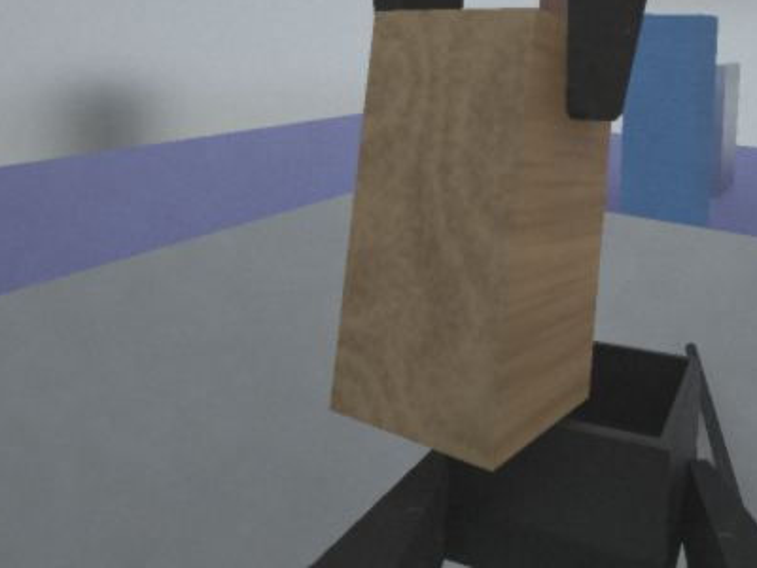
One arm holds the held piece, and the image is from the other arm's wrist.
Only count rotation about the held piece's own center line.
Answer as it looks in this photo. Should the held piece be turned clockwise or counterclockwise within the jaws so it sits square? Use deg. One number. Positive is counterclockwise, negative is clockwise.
3
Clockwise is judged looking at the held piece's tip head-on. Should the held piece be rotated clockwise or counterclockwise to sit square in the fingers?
Clockwise
